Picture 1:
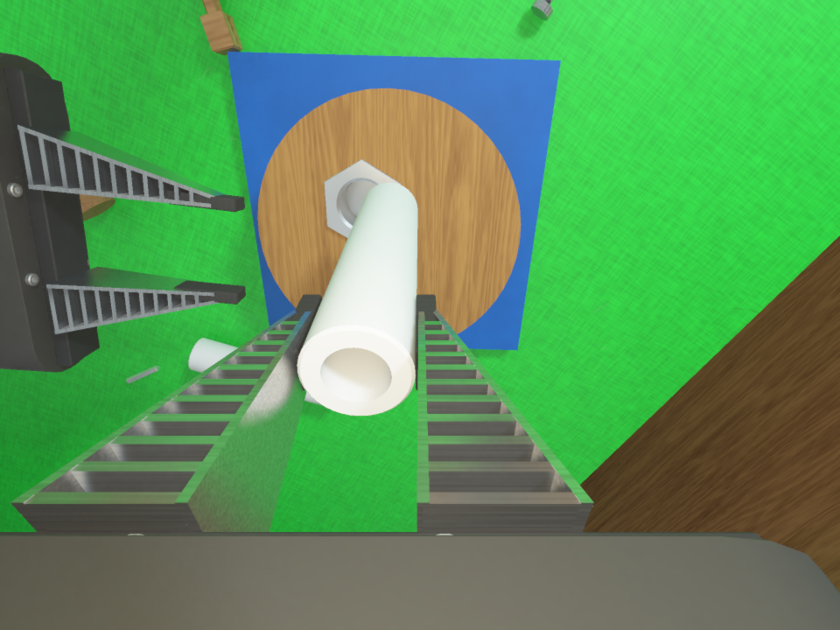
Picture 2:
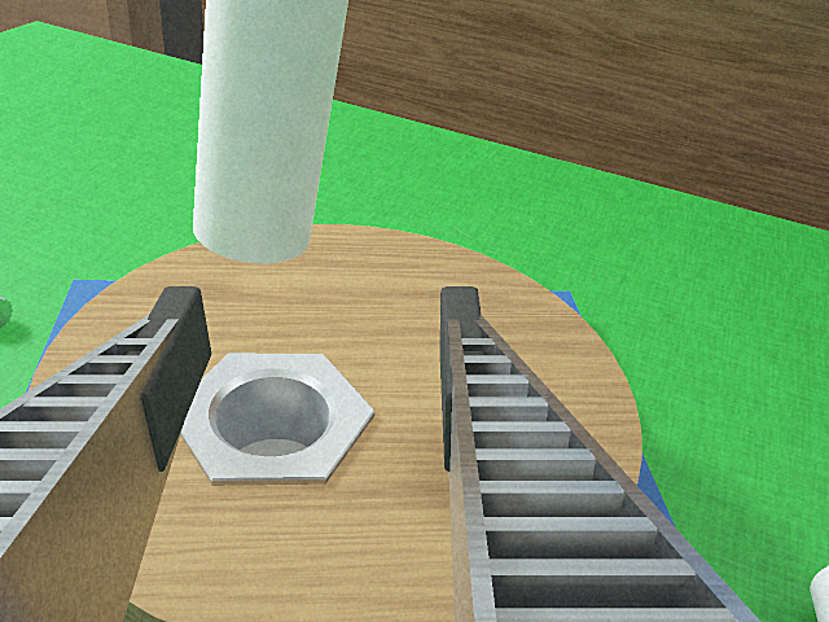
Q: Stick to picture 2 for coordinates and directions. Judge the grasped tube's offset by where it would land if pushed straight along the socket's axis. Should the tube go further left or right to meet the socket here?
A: right
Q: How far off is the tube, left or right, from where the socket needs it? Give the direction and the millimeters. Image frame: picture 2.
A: 3.8 mm left
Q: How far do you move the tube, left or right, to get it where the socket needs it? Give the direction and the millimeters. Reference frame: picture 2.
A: 3.8 mm right
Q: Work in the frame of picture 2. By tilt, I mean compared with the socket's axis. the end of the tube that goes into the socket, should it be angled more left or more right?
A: right
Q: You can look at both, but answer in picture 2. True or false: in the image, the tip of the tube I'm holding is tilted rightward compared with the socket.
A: False
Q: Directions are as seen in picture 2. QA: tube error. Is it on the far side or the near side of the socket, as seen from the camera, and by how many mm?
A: Far side, 19.1 mm
